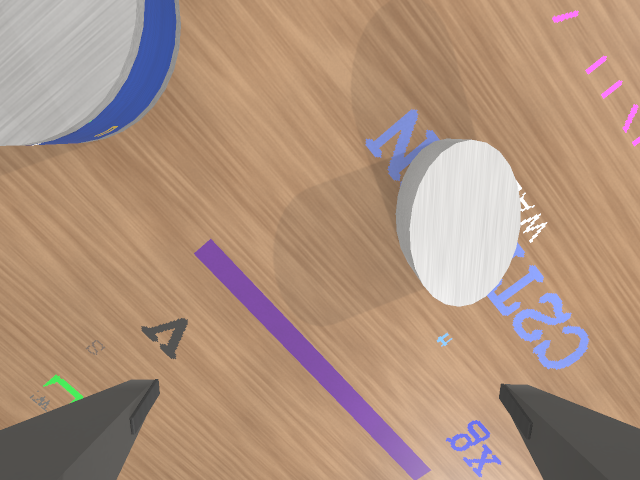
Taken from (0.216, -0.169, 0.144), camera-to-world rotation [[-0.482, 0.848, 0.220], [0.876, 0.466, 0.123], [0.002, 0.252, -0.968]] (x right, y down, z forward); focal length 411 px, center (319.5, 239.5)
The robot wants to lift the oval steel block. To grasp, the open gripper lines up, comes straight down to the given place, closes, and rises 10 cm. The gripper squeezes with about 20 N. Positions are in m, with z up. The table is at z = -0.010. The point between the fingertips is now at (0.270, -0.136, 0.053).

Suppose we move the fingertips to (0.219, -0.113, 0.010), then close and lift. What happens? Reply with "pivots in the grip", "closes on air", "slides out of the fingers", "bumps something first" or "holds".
holds
